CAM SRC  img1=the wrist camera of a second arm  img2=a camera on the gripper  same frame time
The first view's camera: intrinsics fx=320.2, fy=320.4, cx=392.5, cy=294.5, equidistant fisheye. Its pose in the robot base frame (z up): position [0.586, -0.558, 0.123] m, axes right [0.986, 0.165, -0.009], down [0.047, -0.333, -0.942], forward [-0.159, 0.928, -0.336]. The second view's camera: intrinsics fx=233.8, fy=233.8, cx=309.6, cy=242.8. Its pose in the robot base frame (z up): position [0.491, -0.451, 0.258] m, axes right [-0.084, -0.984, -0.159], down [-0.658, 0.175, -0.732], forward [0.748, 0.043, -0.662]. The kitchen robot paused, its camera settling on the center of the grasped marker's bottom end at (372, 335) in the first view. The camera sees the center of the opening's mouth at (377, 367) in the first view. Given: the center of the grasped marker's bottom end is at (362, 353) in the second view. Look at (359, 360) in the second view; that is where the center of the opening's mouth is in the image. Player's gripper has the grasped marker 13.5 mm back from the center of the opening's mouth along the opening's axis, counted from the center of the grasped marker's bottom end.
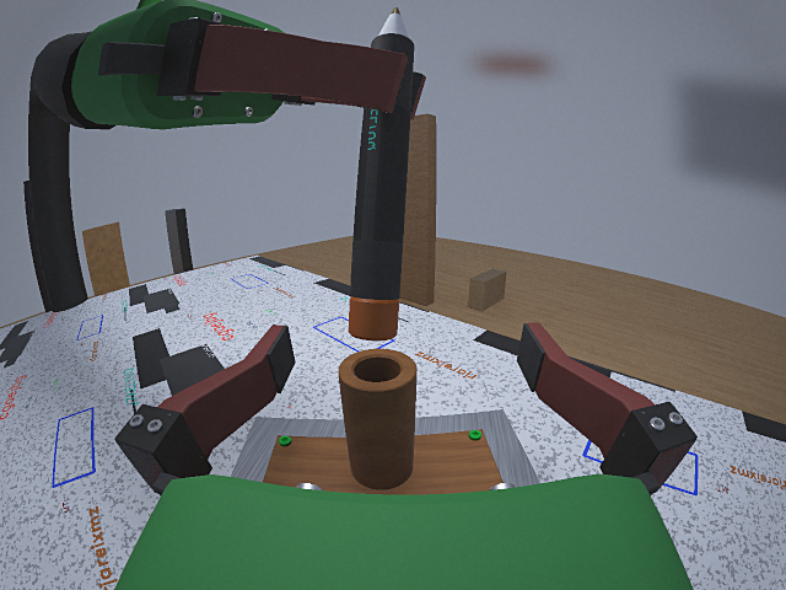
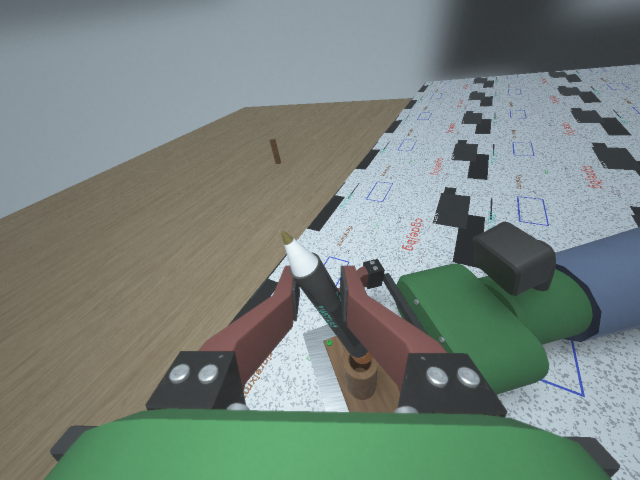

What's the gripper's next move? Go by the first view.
Tilt the grasped marker's rear end 5° to the left and 14° nearer to the camera, pivoting on its bottom. Move the grasped marker 1.2 mm to the right and 2.1 mm further from the camera. Then slide it straight in.
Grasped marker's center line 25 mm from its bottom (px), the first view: (377, 258)
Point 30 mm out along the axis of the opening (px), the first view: (374, 285)
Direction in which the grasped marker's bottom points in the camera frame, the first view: [-0.06, 0.99, 0.10]
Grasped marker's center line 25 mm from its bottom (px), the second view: (353, 338)
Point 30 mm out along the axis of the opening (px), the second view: (359, 343)
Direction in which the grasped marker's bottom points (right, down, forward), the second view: [0.40, 0.69, 0.61]
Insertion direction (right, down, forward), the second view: [0.16, 0.73, 0.66]
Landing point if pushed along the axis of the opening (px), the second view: (363, 360)
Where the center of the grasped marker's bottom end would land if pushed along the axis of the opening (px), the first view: (374, 370)
